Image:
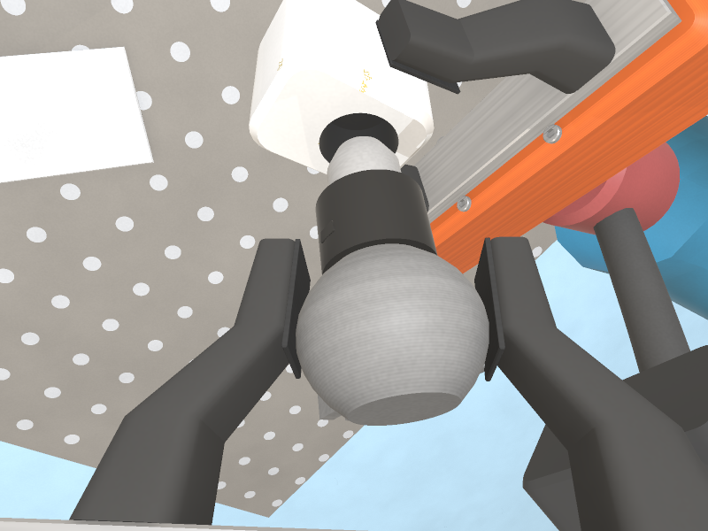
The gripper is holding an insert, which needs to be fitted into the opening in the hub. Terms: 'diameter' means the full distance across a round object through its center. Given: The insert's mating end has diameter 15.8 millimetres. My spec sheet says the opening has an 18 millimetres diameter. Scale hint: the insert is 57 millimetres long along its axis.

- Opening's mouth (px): (358, 144)
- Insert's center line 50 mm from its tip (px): (397, 370)
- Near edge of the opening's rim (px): (357, 113)
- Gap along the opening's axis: 3.4 mm
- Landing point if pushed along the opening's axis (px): (360, 143)
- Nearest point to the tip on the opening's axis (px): (359, 155)

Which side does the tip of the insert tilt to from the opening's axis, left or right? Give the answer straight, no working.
Left

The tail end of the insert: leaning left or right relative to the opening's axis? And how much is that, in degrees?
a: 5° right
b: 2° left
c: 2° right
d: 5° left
a

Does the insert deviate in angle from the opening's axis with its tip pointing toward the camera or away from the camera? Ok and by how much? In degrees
Toward, 2°

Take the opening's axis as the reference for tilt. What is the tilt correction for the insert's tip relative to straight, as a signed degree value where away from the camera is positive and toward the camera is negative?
+2°

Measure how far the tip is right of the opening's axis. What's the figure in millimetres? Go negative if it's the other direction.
0.3

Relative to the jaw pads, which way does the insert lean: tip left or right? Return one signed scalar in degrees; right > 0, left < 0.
-9
